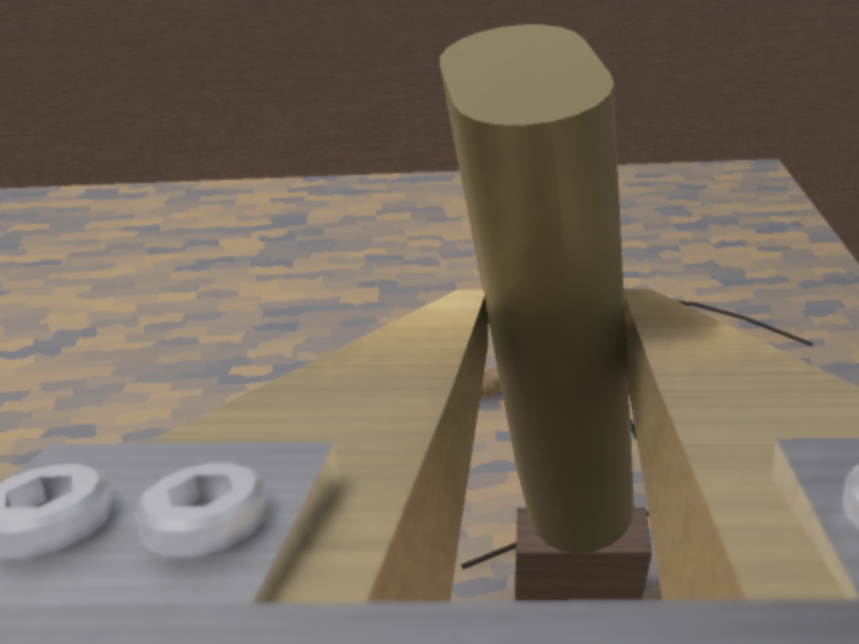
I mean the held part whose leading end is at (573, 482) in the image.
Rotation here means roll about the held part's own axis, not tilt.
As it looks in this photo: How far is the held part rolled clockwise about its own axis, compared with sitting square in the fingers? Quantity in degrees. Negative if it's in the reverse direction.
-13

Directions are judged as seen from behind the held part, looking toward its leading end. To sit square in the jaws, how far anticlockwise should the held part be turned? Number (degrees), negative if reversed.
-13

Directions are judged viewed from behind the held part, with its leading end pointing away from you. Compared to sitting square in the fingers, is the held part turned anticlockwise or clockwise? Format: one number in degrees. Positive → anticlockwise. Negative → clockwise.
13
